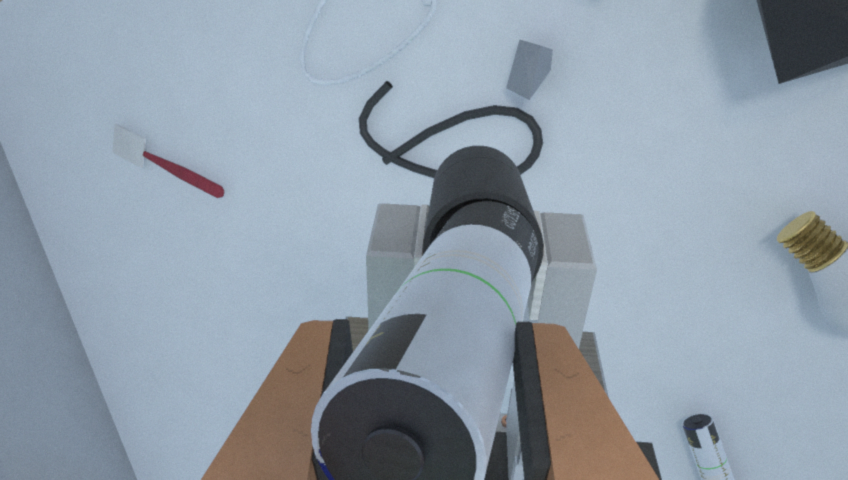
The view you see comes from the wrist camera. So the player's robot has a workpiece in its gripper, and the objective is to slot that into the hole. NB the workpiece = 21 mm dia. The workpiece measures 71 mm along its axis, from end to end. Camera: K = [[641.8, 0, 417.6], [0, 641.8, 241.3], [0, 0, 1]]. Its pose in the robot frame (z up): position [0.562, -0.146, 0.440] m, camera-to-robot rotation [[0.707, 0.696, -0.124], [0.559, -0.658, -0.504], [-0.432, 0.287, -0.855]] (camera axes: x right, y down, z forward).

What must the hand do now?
Tilt the workpiece's tail end 10.9 deg to the right, pivoting on its tip. Shift the workpiece 1.4 mm to the left and 1.7 mm away from the viewer. Then guide it straight in.

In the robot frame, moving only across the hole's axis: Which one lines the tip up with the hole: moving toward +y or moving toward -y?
-y

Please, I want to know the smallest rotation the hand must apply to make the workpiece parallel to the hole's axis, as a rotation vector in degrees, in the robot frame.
[-7, 9, 0]

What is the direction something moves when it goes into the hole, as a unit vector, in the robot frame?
[-0.30, -0.22, -0.93]

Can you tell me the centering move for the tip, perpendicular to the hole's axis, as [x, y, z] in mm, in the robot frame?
[0.3, -2.1, 0.4]

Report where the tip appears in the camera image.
(488, 248)

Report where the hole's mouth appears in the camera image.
(482, 250)

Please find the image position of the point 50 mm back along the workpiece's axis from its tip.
(435, 364)

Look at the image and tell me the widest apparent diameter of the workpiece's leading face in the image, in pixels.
98 px

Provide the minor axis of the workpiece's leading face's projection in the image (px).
91 px

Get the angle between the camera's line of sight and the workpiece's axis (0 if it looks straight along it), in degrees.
21.4 deg

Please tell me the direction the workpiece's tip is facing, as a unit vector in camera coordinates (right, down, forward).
[0.25, -0.32, 0.91]

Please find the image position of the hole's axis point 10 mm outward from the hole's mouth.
(484, 267)

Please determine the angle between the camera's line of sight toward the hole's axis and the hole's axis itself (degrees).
20.3 deg

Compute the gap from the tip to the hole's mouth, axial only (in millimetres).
3.6 mm

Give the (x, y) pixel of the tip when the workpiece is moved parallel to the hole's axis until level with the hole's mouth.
(488, 242)
